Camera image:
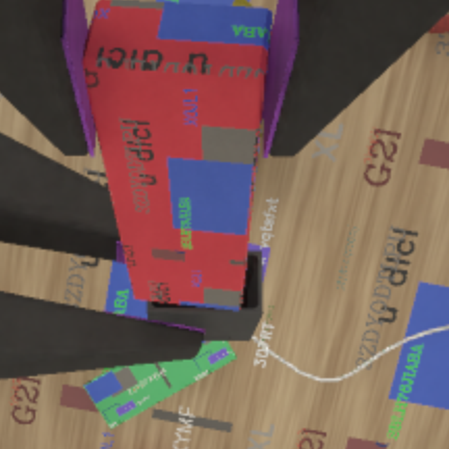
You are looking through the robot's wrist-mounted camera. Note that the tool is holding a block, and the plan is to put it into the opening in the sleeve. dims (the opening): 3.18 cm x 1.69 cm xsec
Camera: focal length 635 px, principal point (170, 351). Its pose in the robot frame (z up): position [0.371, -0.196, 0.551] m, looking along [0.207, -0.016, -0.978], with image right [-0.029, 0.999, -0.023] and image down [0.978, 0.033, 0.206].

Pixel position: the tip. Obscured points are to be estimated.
(190, 282)

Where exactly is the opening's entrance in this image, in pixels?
(205, 280)

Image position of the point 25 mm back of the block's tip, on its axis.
(187, 233)

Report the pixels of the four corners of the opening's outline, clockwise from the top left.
(152, 253), (258, 254), (259, 308), (151, 307)

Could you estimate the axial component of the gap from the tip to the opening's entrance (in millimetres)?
6.9

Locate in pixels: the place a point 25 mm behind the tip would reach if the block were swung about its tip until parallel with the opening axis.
(192, 249)

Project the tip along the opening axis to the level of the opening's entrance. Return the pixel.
(189, 290)

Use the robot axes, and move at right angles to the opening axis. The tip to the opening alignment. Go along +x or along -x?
-x

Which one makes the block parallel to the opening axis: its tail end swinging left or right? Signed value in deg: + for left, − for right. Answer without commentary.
-4

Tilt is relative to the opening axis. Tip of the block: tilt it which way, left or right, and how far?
4° to the left

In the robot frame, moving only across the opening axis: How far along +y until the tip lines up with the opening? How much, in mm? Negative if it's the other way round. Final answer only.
4.4

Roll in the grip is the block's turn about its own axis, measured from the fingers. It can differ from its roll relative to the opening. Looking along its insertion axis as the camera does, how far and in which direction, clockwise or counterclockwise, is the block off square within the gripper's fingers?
It's 8° clockwise off square in the fingers.

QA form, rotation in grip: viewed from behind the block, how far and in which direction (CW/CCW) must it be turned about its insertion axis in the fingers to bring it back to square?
8° CCW

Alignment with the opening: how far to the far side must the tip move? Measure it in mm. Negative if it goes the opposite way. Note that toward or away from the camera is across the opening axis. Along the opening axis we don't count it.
3.4

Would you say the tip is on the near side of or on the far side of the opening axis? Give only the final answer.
near side

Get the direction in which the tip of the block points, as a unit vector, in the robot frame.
[0.57, 0.05, -0.82]

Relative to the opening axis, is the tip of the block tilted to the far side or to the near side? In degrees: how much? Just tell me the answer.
10 deg to the near side

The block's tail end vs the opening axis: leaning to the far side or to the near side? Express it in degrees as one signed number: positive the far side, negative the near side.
10

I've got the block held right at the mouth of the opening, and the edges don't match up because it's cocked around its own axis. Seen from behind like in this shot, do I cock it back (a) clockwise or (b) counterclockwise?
b

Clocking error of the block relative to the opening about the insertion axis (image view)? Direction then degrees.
CW 8 deg

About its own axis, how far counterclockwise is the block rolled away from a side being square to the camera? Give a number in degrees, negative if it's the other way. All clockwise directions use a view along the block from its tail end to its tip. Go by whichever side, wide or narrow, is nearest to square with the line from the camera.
-11

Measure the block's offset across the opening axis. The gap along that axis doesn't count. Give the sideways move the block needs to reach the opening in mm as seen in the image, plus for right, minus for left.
+4.2 mm

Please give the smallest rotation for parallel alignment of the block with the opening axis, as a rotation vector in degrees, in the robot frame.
[-3, 10, -1]
